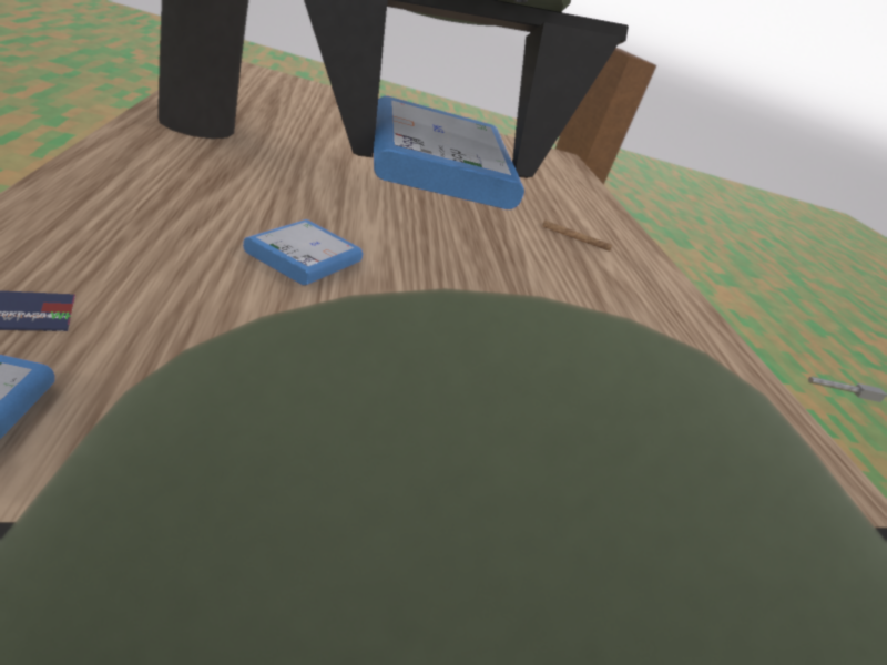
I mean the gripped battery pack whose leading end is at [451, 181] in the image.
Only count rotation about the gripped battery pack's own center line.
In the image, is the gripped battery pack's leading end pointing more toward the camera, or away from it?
Toward

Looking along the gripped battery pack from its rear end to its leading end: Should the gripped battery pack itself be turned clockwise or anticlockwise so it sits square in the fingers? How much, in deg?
7° clockwise

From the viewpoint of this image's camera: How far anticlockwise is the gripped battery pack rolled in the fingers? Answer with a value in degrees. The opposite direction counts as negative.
-7
